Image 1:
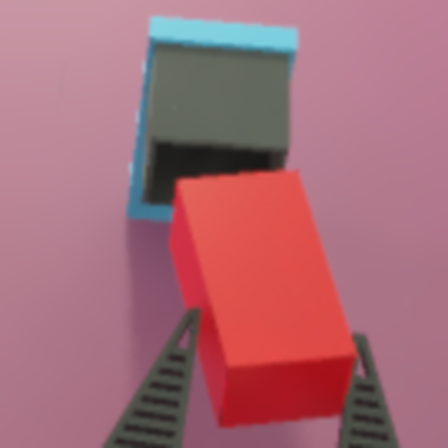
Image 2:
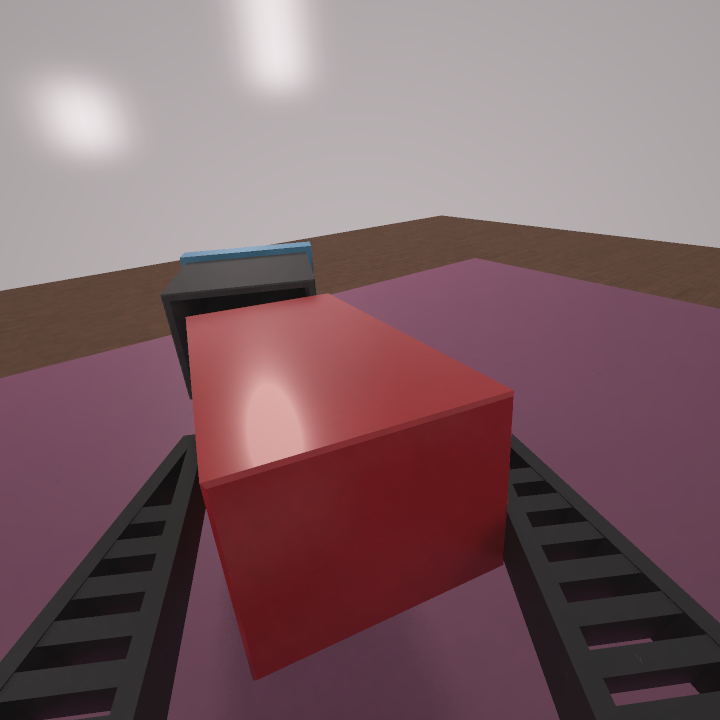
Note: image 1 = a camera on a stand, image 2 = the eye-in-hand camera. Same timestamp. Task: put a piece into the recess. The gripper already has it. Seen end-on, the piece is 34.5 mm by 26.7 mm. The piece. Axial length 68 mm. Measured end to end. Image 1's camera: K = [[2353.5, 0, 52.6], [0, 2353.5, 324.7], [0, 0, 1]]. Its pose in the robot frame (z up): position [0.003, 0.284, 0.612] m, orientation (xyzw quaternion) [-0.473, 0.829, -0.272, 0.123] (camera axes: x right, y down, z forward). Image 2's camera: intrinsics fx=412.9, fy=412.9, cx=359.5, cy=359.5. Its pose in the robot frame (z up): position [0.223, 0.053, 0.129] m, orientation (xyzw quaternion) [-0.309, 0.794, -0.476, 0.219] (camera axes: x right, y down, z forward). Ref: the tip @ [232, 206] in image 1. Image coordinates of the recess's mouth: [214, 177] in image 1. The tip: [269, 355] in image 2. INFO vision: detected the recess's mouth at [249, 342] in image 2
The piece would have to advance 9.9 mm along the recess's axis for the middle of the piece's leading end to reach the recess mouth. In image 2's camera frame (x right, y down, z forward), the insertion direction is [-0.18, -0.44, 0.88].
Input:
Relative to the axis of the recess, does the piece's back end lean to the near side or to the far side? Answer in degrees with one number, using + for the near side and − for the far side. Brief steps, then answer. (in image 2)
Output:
Tip at [269, 355]
50 mm back along its center line: [334, 453]
If it were straight, that would be at [264, 497]
The difference has a component of 39.0 px to the near side
At about 5.29 px/mm, that's 39.0 / 5.29 = 7.4 mm
Its back end leans asin(7.4 / 50) = 9° that way, so its tip points to the far side
Answer: 9
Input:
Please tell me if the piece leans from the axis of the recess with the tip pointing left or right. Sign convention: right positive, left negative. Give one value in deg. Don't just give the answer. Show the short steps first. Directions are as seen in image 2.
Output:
Tip at [269, 355]
50 mm back along its center line: [334, 453]
If it were straight, that would be at [264, 497]
The difference has a component of 64.1 px right
At about 6.71 px/mm, that's 64.1 / 6.71 = 9.6 mm
Its back end leans asin(9.6 / 50) = 11° that way, so its tip points left
Answer: -11
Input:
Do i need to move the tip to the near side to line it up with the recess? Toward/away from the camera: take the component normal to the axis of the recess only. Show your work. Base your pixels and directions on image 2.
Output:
Image 2: tip at [269, 355], recess at [249, 342]
Image 1: tip at [232, 206], recess at [214, 177]
Let g be the gap along the axis, d the offset away from image 2's camera, and s the offset to the right in image 2
s ≈ 5.3 mm
In image 2 it looks 2.5 mm out along the axis: 0.4 g + 0.91 d - 0.05 s = 2.5
In image 1 it looks 8.1 mm out along the axis: 0.78 g + 0.59 d + 0.2 s = 8.1
Solving: g = 10.1 mm, d = -1.4 mm
Answer: no
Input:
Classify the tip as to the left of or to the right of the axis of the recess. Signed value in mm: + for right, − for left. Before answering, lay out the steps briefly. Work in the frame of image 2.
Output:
Tip at [269, 355], recess at [249, 342]
Gap along the axis ≈ 9.9 mm
Pushed straight in, it lands at [269, 339]
Its miss has a component of 19.8 px right
Scale that way ≈ 3.73 px/mm
Offset = 19.8 / 3.73 = 5.3 mm
Answer: 5.3
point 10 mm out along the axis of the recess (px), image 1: [213, 205]
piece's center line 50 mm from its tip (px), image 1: [271, 340]
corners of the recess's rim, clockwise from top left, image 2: [169, 301], [308, 287], [318, 377], [194, 393]
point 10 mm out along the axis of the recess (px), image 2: [247, 357]
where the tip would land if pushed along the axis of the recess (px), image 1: [233, 179]
